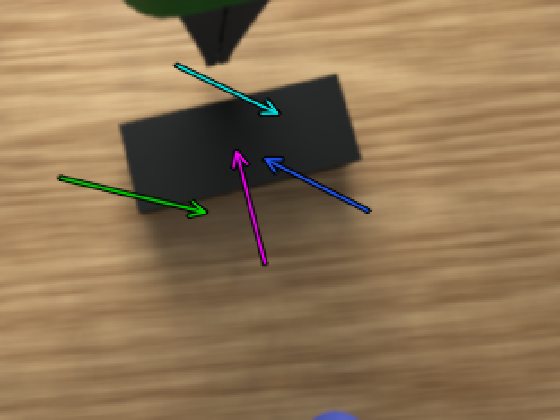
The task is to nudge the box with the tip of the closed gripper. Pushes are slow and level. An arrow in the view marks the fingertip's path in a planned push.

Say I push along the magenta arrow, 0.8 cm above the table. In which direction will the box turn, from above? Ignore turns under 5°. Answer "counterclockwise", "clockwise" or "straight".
straight

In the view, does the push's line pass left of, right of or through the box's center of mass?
Through it

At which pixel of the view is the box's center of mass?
(237, 146)
